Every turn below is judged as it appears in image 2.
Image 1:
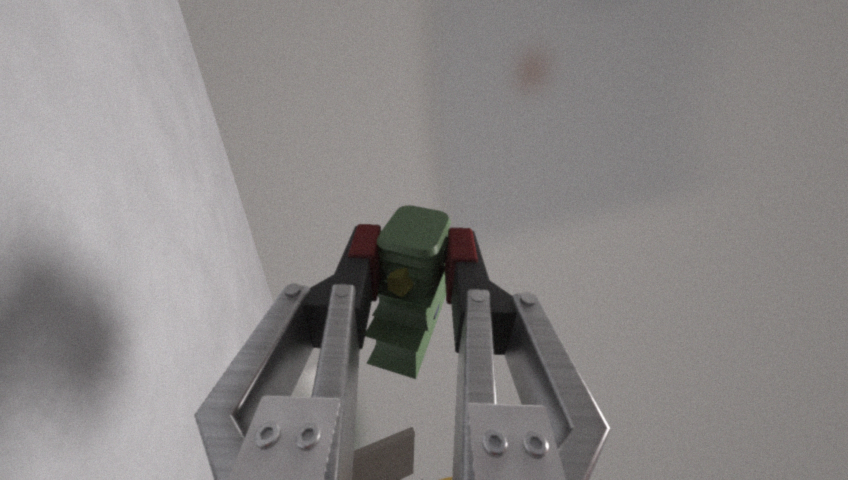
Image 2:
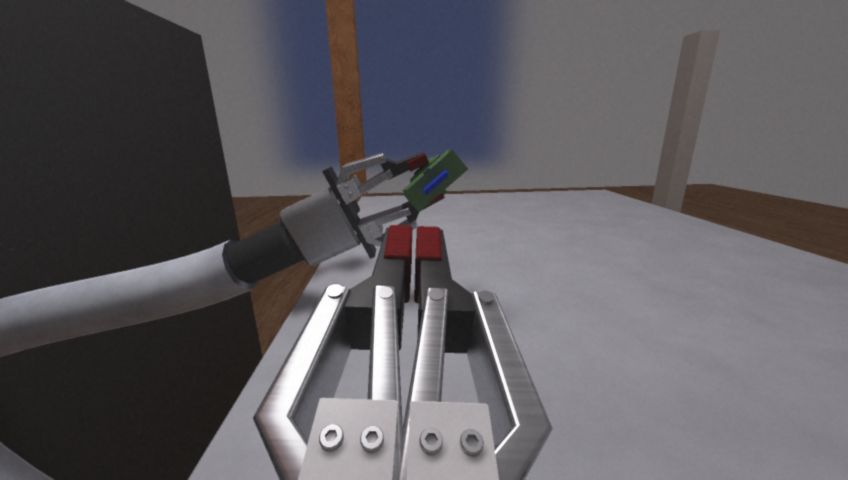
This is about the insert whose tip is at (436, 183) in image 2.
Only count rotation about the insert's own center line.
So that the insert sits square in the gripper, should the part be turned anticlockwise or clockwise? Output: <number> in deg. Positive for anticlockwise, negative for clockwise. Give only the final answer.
-17
